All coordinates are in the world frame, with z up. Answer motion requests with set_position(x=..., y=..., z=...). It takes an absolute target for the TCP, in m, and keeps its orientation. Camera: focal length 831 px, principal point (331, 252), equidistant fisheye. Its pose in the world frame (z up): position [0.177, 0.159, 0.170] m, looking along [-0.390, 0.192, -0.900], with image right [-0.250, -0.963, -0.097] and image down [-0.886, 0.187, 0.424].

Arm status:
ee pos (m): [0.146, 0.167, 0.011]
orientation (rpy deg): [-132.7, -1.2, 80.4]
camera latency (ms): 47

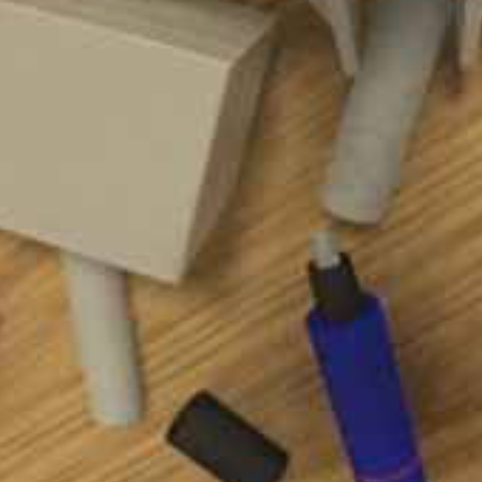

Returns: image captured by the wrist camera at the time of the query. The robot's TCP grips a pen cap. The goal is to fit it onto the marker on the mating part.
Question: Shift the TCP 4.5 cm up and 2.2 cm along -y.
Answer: set_position(x=0.146, y=0.145, z=0.056)
